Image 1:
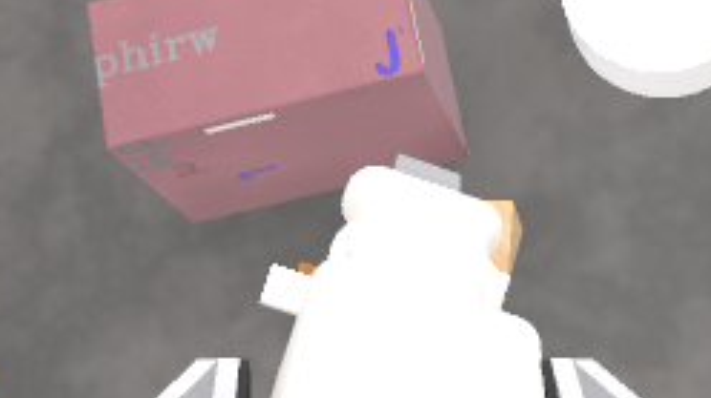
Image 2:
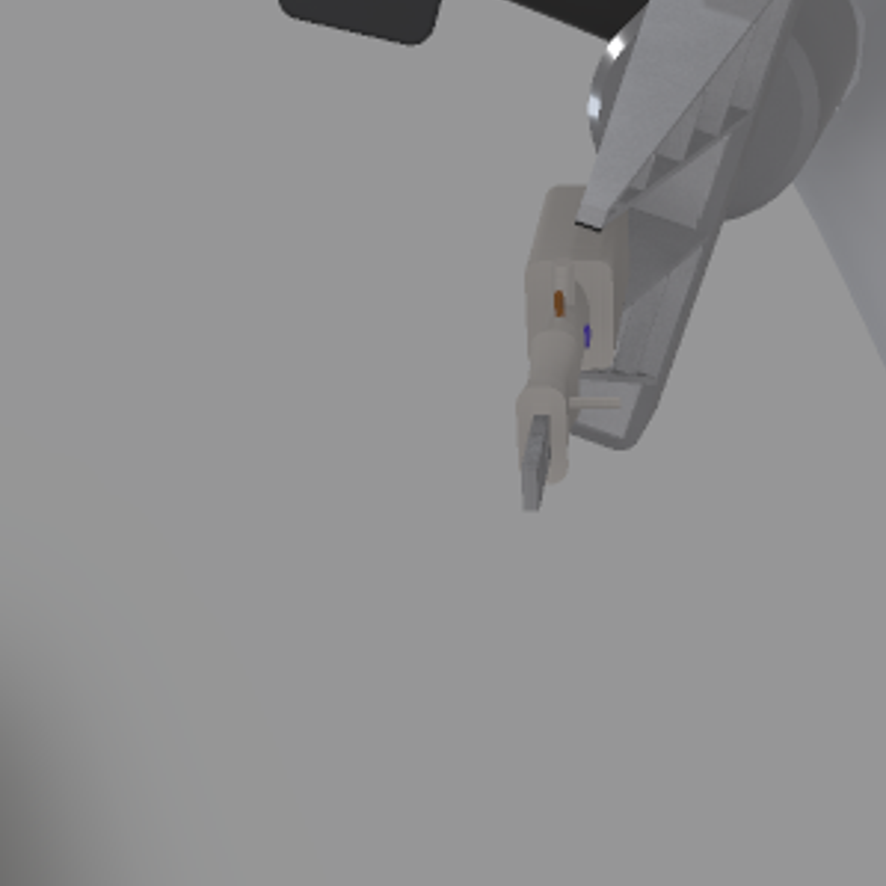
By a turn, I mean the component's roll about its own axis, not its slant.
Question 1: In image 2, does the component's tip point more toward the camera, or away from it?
Toward
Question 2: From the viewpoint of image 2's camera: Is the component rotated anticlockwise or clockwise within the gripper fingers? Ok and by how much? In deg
18° anticlockwise
